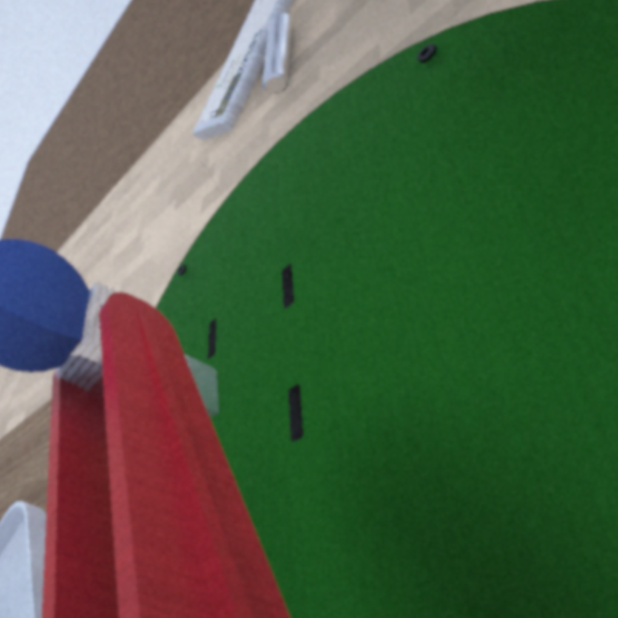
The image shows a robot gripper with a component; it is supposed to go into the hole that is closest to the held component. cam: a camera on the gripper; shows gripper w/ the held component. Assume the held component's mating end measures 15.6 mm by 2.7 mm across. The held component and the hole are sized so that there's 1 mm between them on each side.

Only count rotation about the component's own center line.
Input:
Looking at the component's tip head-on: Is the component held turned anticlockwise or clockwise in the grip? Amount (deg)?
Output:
11 degrees anticlockwise
